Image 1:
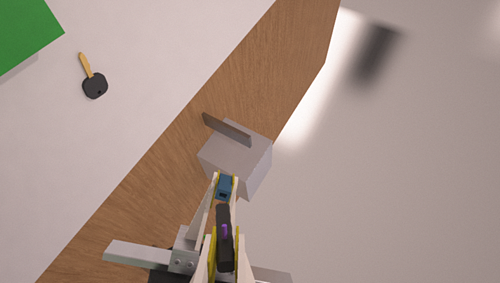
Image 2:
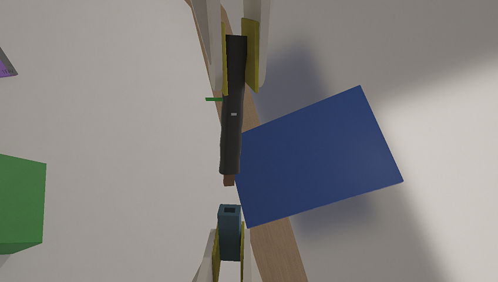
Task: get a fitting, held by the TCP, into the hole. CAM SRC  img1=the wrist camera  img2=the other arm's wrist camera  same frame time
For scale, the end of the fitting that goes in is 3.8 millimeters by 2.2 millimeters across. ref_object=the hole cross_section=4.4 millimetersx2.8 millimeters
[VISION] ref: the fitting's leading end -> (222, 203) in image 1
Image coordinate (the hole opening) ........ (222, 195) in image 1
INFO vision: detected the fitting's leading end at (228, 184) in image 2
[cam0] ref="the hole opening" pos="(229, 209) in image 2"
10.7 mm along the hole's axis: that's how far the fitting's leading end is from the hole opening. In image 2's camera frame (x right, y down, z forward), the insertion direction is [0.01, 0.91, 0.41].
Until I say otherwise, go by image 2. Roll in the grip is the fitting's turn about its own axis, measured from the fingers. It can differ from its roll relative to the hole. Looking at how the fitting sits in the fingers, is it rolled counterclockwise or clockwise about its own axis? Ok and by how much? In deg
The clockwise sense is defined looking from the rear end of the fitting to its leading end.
Unclear from this view: somewhere between 24° clockwise and 14° counterclockwise. I'd look again from closer, or from another side.
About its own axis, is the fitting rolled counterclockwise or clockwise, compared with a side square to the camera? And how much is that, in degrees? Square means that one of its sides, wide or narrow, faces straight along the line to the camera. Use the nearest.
Unclear from this view: probably between 5° clockwise and 32° counterclockwise. A closer look or another angle would help.
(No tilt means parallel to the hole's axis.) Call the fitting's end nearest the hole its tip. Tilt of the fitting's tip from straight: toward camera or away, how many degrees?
Toward, 3°
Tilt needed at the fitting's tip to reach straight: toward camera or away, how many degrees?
Away, 3°
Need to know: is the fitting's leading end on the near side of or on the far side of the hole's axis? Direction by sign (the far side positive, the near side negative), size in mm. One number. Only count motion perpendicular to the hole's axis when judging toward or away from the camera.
1.1
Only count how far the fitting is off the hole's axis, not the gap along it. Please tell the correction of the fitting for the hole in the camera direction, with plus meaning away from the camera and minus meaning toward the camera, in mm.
-1.1 mm
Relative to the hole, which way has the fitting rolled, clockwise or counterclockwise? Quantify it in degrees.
Can't tell exactly from this view: probably between 6° counterclockwise and 43° counterclockwise. I'd look again from closer, or from another side.
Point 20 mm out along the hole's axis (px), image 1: (220, 213)
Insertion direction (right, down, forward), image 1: [-0.03, -0.29, 0.96]
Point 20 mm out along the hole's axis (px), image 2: (227, 164)
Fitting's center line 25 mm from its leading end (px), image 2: (231, 120)
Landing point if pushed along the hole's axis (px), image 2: (229, 208)
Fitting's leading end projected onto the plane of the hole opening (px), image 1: (223, 194)
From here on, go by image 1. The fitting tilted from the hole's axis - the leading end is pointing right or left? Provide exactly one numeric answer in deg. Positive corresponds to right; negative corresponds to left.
-5
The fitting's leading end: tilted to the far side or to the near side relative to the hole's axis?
Far side
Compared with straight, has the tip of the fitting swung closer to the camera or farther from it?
farther
